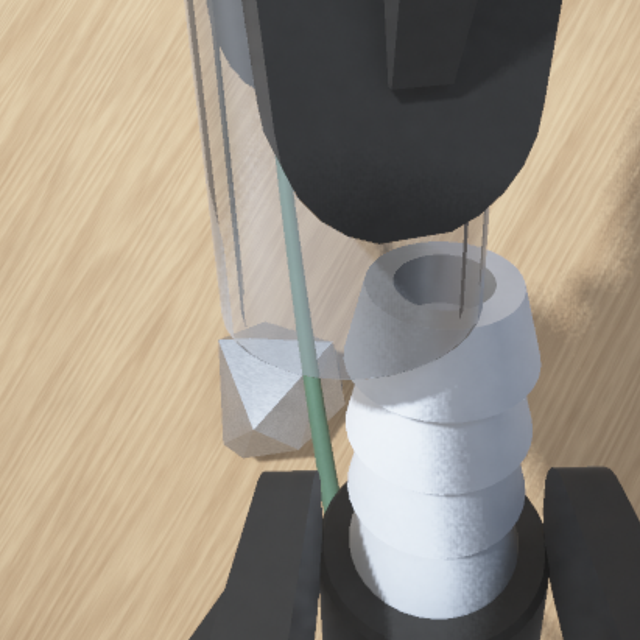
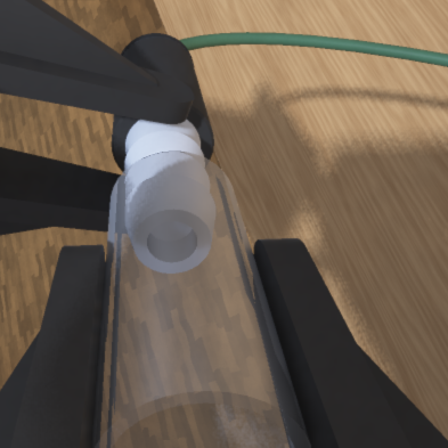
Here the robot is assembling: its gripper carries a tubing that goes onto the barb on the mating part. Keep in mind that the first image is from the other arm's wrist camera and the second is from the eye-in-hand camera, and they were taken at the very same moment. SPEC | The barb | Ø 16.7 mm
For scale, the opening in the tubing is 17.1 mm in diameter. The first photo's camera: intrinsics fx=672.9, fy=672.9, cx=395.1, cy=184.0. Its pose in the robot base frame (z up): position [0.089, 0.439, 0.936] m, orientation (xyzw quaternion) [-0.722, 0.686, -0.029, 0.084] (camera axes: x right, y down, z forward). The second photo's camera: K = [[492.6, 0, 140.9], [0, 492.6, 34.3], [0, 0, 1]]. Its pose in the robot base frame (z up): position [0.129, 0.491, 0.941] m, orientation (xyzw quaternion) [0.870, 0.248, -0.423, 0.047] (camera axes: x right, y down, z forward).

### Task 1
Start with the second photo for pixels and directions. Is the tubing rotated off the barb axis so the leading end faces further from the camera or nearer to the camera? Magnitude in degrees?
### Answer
0°
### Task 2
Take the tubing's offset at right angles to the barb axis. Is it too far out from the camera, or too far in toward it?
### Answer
Too far in toward the camera, 7.6 mm.
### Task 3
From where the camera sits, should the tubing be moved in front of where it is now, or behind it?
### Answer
behind
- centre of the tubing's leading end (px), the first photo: [353, 295]
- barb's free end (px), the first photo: [444, 280]
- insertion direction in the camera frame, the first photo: [-0.01, 0.91, 0.41]
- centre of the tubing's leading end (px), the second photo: [172, 204]
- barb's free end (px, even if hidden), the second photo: [172, 242]
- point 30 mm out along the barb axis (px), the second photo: [191, 443]
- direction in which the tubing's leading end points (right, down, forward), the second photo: [-0.01, -0.32, 0.95]
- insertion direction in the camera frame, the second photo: [-0.01, -0.32, 0.95]
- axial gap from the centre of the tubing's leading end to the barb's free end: 0.2 mm
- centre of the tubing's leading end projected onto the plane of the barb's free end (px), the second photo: [172, 203]
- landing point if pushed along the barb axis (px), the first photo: [353, 297]
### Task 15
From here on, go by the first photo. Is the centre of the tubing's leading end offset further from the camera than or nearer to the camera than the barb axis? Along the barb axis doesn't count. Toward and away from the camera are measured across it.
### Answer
nearer
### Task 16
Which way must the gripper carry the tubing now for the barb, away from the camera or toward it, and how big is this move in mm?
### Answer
Away from the camera, 2.5 mm.
